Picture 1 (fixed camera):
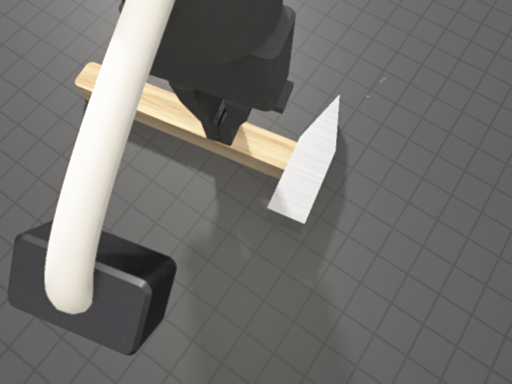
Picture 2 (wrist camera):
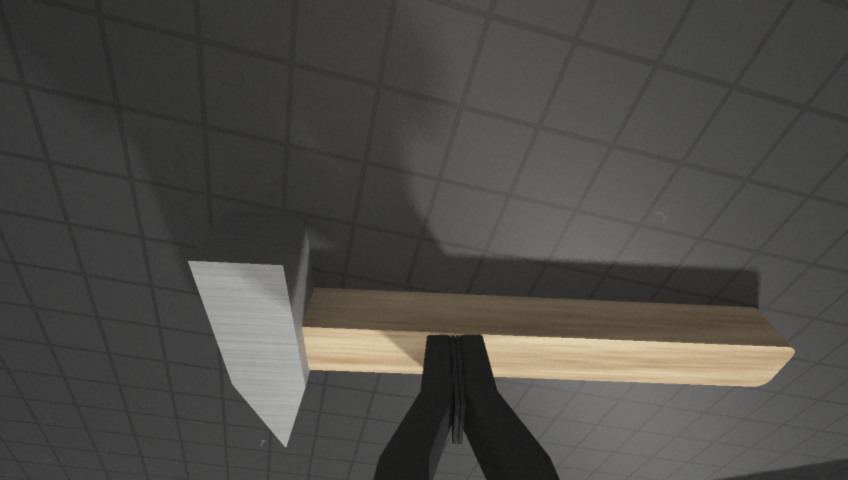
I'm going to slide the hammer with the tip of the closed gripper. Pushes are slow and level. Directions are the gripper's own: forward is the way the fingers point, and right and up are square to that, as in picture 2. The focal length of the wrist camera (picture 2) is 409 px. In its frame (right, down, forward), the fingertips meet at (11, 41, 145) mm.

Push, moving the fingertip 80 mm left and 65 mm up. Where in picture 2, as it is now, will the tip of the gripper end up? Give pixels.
(156, 194)

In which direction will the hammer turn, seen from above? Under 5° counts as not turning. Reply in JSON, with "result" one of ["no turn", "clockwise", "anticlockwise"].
{"result": "anticlockwise"}

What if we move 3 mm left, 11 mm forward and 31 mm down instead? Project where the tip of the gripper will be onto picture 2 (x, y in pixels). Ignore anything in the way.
(442, 380)
